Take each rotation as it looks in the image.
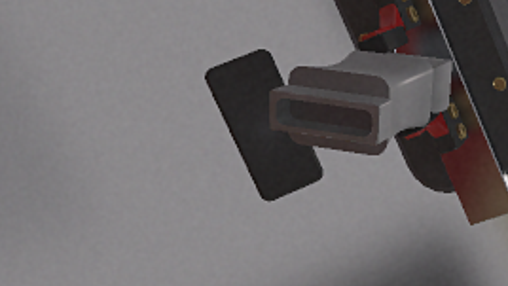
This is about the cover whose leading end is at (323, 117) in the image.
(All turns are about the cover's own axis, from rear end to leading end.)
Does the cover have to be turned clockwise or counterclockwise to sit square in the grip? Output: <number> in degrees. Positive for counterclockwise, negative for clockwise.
28
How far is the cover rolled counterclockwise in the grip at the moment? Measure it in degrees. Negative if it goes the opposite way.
-28
